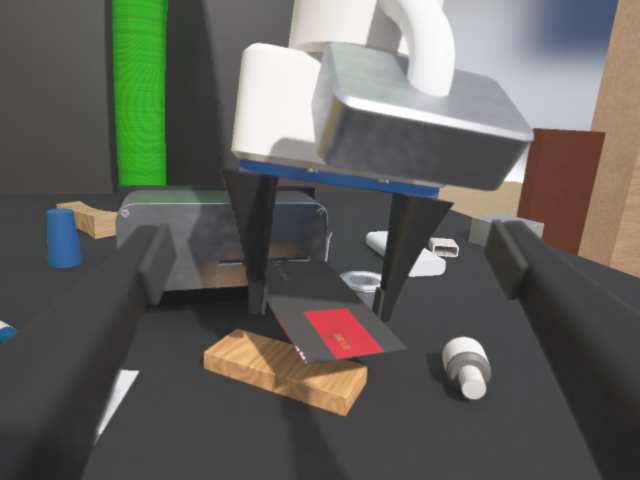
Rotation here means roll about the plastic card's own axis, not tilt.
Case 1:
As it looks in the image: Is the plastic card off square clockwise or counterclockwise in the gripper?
Clockwise
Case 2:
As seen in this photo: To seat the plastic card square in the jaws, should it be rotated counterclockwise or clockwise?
Counterclockwise
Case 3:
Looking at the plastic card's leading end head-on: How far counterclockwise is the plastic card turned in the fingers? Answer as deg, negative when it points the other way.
2.2
